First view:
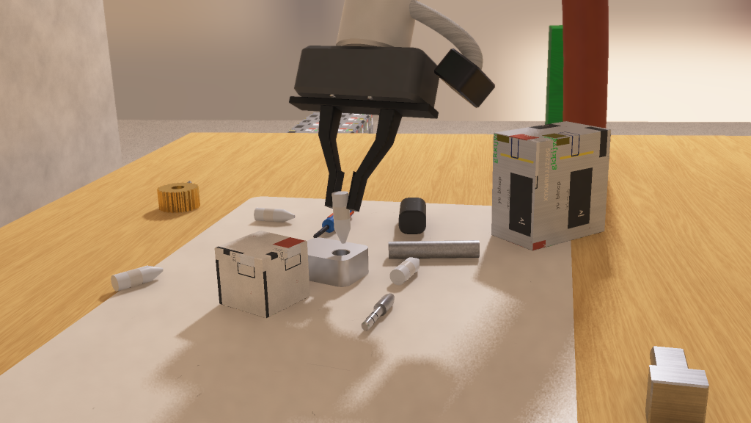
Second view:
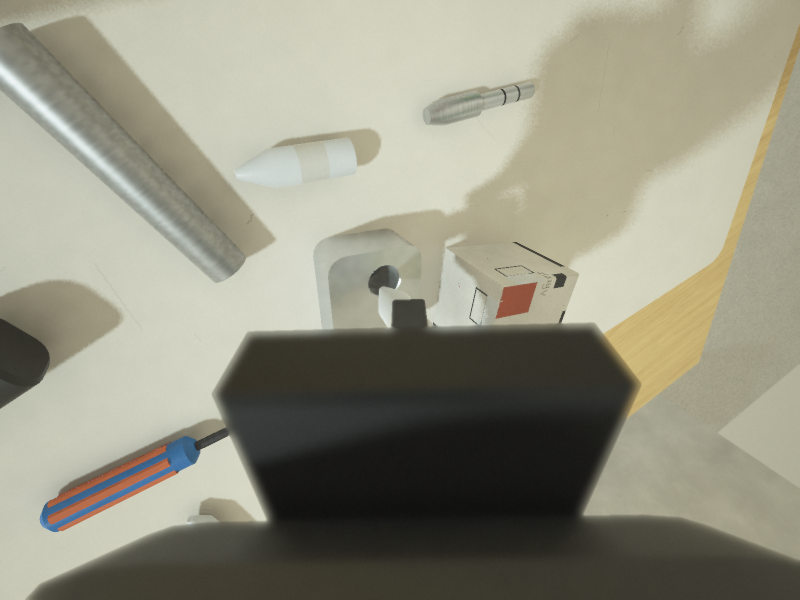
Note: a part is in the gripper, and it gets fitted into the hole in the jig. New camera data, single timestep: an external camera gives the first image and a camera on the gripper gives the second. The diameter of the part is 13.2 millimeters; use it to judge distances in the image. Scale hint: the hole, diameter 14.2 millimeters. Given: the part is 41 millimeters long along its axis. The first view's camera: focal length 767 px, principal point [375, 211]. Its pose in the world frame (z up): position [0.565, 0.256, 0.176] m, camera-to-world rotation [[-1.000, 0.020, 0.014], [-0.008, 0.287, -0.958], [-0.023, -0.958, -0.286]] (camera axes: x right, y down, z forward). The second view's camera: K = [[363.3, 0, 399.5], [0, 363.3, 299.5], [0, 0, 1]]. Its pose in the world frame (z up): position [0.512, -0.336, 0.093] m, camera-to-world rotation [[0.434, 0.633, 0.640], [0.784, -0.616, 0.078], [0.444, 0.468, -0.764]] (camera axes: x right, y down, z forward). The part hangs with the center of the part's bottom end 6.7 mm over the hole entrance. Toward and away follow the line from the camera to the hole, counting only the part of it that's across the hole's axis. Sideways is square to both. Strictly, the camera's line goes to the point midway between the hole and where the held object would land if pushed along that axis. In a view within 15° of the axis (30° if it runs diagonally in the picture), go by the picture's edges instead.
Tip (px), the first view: [343, 243]
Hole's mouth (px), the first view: [340, 252]
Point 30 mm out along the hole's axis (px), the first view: [339, 216]
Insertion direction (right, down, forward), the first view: [0.02, 0.96, 0.29]
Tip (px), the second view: [382, 289]
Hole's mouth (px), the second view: [384, 281]
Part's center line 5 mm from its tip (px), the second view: [387, 296]
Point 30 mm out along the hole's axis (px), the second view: [419, 317]
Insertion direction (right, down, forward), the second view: [-0.44, -0.47, 0.76]
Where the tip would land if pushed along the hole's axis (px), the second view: [376, 282]
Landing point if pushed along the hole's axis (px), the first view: [343, 250]
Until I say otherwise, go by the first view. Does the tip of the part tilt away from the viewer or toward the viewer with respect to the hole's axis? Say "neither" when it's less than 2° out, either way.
Toward
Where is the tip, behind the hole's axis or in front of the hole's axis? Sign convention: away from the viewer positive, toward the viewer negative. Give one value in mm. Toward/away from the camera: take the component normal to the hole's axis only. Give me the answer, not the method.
3
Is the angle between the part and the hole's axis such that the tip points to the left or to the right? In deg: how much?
Right, 2°
